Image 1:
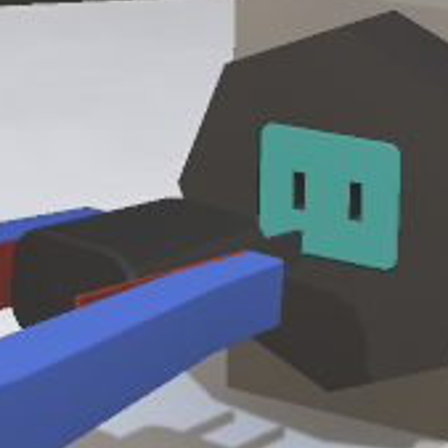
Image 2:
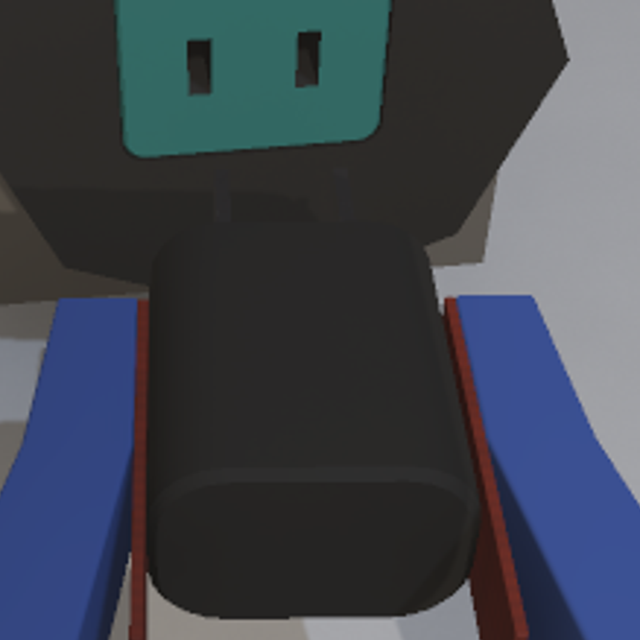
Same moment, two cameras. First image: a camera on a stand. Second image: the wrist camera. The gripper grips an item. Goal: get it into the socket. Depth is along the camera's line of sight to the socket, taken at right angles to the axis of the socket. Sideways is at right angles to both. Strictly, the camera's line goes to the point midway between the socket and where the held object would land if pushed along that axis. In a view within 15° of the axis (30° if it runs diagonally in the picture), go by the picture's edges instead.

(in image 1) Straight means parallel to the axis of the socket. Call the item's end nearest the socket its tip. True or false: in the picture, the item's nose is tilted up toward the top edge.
False
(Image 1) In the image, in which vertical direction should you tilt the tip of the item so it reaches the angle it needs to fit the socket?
Up
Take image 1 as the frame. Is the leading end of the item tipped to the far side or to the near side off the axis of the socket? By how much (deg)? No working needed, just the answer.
3° to the near side
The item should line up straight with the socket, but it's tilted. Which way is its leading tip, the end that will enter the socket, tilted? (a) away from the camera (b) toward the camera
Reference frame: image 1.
b
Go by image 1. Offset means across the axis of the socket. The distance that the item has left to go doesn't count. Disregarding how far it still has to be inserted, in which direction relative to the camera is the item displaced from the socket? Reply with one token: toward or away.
away
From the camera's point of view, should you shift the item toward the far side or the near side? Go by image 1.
The near side
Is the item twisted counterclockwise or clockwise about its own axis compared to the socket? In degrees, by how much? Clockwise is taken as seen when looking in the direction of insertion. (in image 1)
1° clockwise
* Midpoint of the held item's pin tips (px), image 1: [272, 239]
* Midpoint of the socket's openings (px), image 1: [327, 196]
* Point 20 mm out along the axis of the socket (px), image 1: [270, 222]
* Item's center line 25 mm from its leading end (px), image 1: [182, 264]
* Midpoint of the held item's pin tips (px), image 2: [279, 191]
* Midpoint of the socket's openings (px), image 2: [253, 63]
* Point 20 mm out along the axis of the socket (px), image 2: [280, 169]
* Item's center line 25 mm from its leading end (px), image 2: [293, 340]
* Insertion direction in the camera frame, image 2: [-0.12, -0.72, 0.68]
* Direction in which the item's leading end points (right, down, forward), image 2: [-0.02, -0.68, 0.73]
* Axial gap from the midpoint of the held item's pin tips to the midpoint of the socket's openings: 19.3 mm
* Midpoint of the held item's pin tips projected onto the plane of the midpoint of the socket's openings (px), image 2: [254, 88]
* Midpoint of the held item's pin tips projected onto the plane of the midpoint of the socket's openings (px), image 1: [326, 213]
